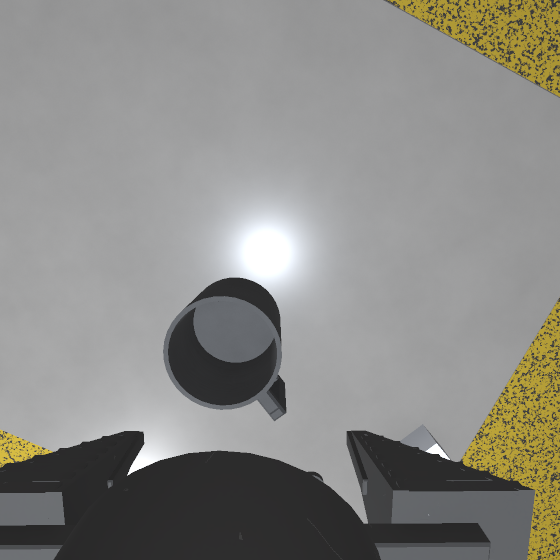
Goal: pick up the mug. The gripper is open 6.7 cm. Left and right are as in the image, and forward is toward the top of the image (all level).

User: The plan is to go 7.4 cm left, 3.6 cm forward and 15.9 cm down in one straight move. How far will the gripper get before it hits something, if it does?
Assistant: All the way
